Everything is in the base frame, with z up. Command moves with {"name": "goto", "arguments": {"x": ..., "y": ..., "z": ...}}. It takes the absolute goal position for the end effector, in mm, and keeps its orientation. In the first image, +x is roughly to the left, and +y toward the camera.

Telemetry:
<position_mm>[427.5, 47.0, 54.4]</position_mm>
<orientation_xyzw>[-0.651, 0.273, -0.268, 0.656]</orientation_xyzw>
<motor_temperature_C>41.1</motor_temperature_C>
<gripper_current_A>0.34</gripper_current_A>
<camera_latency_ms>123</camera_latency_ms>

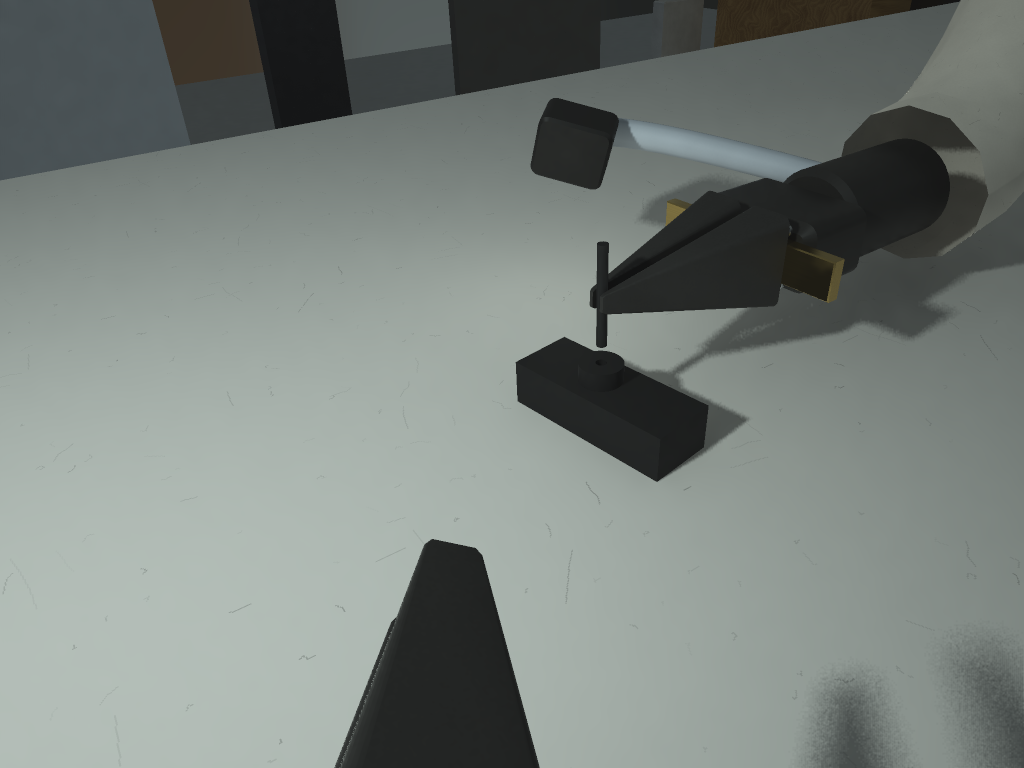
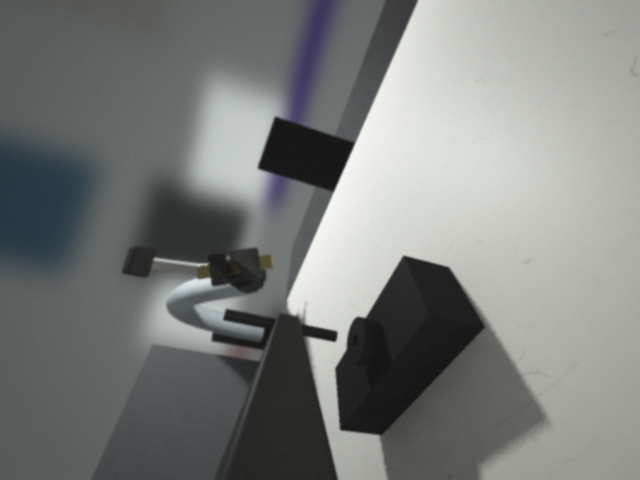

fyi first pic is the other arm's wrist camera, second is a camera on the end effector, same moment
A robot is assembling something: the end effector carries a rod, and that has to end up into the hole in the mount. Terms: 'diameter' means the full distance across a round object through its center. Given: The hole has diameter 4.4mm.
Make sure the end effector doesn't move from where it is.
{"name": "goto", "arguments": {"x": 427.5, "y": 47.0, "z": 54.4}}

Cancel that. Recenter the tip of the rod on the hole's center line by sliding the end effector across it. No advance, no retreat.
{"name": "goto", "arguments": {"x": 427.5, "y": 47.0, "z": 54.4}}
